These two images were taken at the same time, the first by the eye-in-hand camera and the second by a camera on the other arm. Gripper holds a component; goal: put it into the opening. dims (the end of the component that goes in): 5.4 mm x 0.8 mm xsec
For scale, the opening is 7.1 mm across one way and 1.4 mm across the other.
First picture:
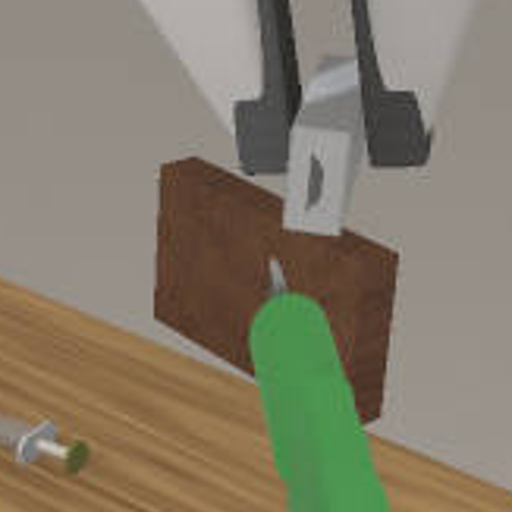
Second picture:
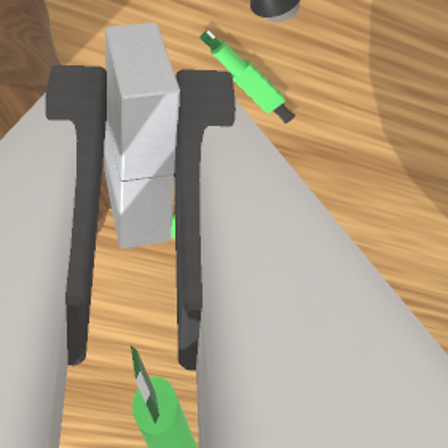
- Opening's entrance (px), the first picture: [315, 183]
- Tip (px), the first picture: [274, 281]
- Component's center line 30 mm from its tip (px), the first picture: [323, 462]
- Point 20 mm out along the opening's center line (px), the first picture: [285, 268]
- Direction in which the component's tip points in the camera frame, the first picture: [-0.18, -0.39, 0.90]
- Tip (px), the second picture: [135, 361]
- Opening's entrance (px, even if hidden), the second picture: [136, 205]
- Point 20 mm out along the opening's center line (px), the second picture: [133, 306]
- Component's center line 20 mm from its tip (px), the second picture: [170, 440]
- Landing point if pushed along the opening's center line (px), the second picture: [140, 223]
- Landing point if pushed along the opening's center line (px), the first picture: [318, 160]

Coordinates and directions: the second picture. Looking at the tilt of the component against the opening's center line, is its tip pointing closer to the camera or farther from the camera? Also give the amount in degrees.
0 degrees

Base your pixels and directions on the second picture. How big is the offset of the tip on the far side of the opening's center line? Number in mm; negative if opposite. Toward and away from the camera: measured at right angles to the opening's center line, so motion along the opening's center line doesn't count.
-2.7

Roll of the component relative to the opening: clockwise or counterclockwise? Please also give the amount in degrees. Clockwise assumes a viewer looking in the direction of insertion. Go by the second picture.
Counterclockwise, 2 degrees

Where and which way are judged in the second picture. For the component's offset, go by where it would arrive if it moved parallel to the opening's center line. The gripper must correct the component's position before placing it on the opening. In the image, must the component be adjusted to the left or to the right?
To the left

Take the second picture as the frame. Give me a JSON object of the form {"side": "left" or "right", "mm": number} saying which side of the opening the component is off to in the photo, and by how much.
{"side": "right", "mm": 0.6}

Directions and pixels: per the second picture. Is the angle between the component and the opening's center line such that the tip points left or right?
Left

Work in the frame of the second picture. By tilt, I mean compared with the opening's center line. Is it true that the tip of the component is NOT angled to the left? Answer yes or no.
no
